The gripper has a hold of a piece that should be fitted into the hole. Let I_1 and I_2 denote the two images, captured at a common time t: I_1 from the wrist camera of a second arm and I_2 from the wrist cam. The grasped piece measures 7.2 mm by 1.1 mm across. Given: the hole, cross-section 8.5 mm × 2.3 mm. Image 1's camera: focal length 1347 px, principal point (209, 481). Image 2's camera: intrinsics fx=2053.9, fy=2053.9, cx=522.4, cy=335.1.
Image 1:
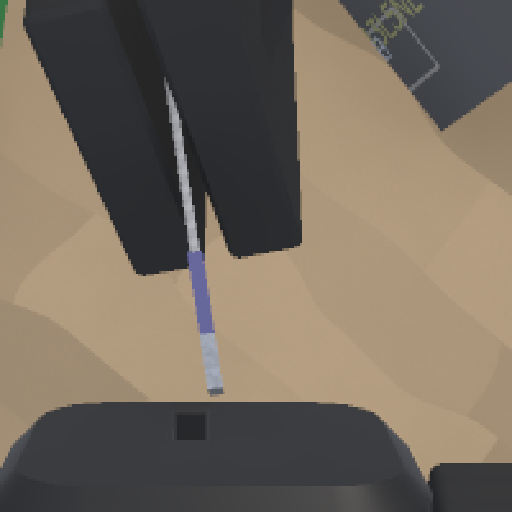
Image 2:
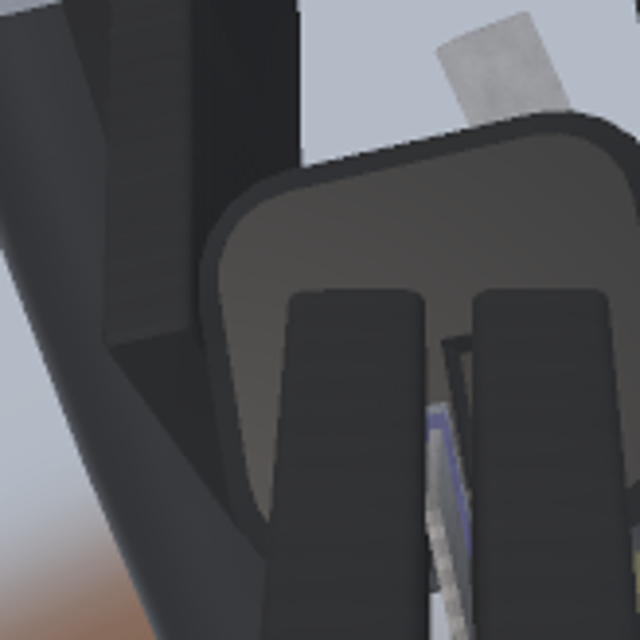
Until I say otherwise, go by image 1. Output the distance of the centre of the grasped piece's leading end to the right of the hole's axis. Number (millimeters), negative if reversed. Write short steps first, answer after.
Leading end at (216, 391), hole at (189, 423)
Gap along the axis ≈ 1.6 mm
Pushed straight in, it lands at (216, 412)
Its miss has a component of 26.4 px right
Scale that way ≈ 13.47 px/mm
Offset = 26.4 / 13.47 = 2.0 mm
Final answer: +2.0
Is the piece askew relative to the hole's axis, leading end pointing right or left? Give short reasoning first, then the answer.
Leading end at (216, 391)
20 mm back along its center line: (176, 128)
If it were straight, that would be at (216, 115)
The difference has a component of 40.1 px left
At about 13.72 px/mm, that's 40.1 / 13.72 = 2.9 mm
Its back end leans asin(2.9 / 20) = 8° that way, so its leading end points right
Final answer: Right
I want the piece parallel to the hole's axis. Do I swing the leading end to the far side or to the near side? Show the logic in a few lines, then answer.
If it were straight, the piece would be seen about 76° from end-on
It's seen about 94° from end-on
Its back end leans 94 - 76 = 18° to the far side, so its leading end points to the near side
Final answer: Far side
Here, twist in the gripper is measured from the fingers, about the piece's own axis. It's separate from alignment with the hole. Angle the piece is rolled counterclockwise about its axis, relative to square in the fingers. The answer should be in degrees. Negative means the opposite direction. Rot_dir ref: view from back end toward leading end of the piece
+12
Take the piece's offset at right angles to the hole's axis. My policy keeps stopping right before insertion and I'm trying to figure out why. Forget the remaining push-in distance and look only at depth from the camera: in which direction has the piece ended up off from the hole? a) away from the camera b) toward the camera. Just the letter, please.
a
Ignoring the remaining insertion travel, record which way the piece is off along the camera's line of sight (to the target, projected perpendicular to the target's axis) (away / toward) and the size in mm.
Away, 3.1 mm
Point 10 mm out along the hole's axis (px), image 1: (188, 287)
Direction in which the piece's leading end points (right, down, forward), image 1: [0.15, 0.99, -0.01]
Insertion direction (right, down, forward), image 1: [0.00, 0.95, 0.30]
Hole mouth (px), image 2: (478, 409)
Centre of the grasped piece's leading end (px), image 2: (449, 465)
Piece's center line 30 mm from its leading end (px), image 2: (450, 580)
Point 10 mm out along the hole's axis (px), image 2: (442, 383)
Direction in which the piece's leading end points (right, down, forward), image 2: [-0.04, -0.10, 0.99]
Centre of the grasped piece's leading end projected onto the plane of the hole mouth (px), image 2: (455, 468)
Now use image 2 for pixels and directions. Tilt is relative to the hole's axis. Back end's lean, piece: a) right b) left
a
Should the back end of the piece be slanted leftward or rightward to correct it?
It should be slanted leftward.
